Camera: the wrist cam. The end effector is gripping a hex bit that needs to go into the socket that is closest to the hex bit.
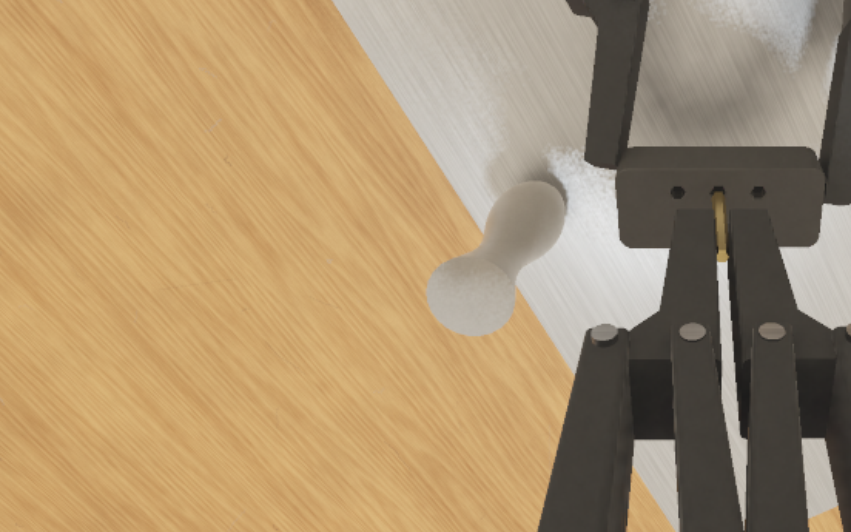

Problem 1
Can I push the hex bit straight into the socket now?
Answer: Yes. It's lined up and straight, so guide it straight in.
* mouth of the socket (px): (718, 193)
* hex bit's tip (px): (718, 196)
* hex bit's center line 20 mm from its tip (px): (720, 232)
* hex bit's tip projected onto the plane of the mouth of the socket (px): (718, 193)
